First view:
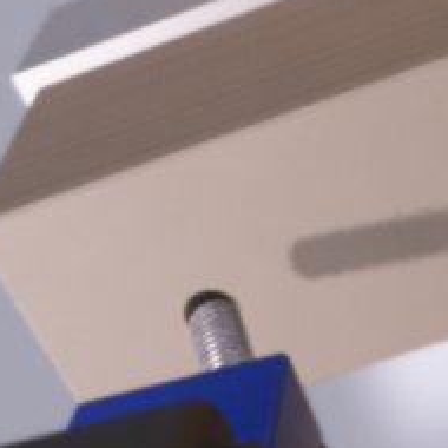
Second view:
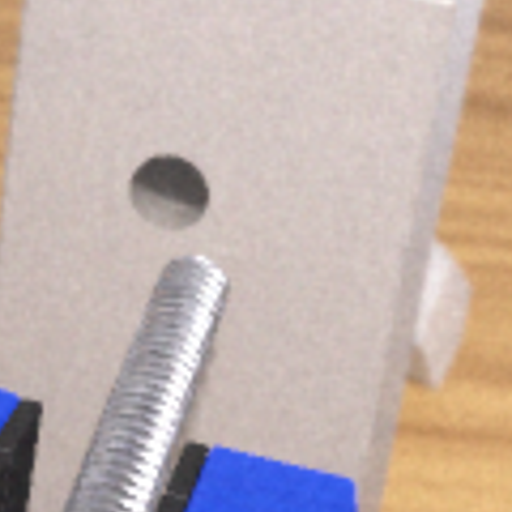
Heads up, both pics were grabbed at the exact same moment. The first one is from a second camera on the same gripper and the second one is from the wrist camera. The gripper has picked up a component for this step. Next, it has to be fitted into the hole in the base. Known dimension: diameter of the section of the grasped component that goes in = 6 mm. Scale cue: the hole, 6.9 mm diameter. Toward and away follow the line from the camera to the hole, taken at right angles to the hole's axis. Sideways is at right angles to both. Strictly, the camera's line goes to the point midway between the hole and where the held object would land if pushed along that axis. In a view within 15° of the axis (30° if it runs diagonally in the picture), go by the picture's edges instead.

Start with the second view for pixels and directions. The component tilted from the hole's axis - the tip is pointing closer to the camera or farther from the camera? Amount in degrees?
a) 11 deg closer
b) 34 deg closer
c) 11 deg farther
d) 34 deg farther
a
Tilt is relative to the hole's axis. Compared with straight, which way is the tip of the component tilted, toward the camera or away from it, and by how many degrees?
Toward the camera, 11°
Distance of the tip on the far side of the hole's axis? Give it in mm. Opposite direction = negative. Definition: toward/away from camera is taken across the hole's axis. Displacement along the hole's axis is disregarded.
1.6
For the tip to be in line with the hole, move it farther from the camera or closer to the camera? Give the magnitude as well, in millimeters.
closer, 1.6 mm
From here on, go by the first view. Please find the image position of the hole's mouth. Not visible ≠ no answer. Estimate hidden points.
(212, 313)
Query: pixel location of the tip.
(215, 322)
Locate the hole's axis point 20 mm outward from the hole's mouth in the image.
(200, 417)
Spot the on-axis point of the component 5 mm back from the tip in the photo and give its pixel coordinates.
(222, 346)
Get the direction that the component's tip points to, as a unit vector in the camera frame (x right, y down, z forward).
[-0.26, -0.47, 0.84]
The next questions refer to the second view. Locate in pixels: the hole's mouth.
(169, 193)
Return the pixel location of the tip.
(195, 283)
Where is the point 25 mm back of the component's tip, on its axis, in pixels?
(117, 488)
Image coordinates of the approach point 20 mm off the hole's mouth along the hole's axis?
(117, 286)
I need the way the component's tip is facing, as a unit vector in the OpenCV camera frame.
[0.04, -0.51, 0.86]
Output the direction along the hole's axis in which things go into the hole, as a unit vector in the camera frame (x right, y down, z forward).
[-0.02, -0.34, 0.94]
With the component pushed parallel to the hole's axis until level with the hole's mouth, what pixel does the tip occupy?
(216, 236)
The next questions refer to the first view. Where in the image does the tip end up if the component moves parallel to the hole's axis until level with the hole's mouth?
(220, 275)
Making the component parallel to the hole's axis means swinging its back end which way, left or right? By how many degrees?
left, 11 deg
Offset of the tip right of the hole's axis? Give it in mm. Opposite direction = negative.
0.5
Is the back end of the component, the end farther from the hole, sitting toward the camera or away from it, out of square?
Toward the camera
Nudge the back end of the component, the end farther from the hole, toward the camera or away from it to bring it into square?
Away from it
